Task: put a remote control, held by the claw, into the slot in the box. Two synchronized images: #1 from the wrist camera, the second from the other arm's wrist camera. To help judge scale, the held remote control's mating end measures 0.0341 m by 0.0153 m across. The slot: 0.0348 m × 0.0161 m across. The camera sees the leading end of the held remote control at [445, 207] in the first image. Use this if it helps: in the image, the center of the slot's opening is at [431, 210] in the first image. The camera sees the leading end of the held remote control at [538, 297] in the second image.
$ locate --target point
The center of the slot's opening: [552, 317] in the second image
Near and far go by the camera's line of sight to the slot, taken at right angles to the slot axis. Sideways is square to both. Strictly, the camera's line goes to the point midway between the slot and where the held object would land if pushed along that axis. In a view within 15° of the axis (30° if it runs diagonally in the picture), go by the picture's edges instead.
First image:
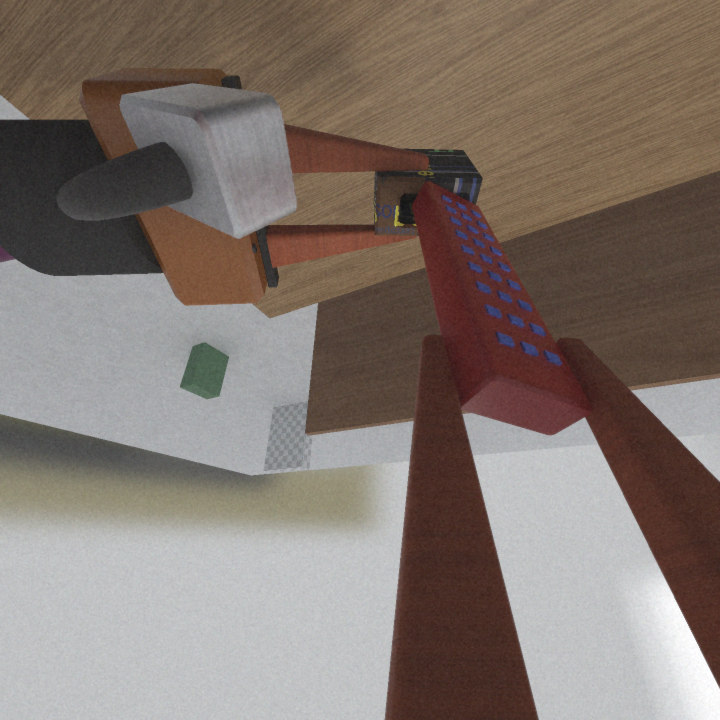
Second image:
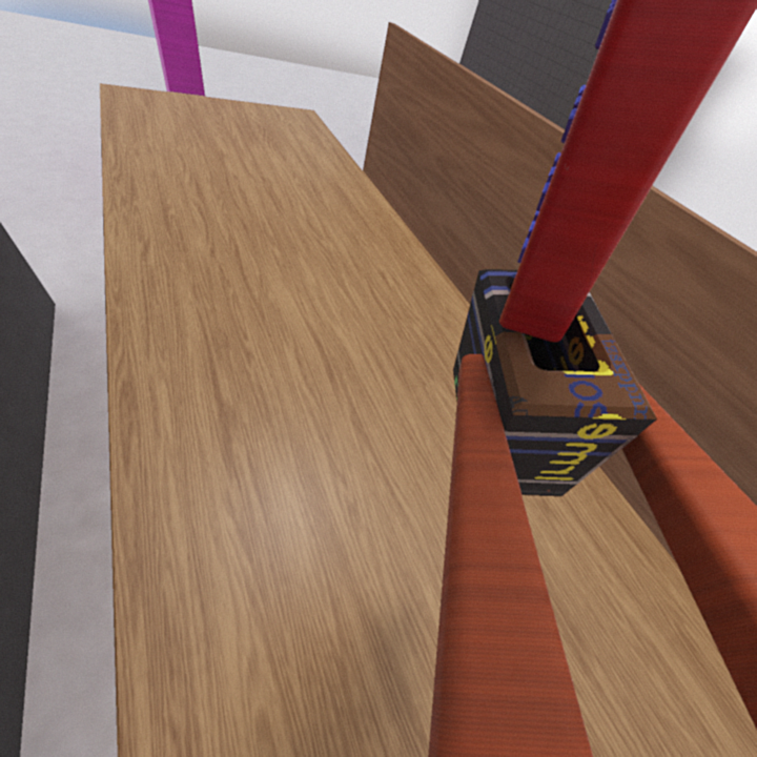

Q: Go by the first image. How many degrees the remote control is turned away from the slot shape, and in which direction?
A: 22.9° clockwise

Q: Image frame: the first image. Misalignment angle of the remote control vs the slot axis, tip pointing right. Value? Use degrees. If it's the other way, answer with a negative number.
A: 0.0

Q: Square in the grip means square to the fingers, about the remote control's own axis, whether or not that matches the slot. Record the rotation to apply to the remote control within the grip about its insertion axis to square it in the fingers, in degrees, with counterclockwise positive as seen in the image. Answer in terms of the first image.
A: +22.9°

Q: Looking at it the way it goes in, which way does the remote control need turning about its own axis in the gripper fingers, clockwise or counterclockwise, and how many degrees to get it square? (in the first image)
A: 22.9° counterclockwise

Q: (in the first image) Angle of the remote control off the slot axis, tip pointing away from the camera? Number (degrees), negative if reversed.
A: 0.0

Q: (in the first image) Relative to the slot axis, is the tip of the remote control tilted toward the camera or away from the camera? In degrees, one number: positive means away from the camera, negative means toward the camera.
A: 0.0
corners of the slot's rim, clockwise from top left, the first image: [401, 194], [468, 195], [460, 226], [398, 225]
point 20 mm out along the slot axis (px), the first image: [437, 227]
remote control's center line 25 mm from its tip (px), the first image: [454, 228]
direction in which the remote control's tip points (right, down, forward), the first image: [0.02, -0.73, 0.68]
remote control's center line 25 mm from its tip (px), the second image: [579, 206]
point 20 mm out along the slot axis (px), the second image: [588, 249]
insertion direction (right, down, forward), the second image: [0.01, 0.61, 0.79]
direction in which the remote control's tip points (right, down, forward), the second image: [0.01, 0.61, 0.79]
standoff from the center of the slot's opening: 1.3 mm
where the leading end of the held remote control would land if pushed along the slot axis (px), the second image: [536, 300]
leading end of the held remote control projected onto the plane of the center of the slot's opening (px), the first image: [445, 206]
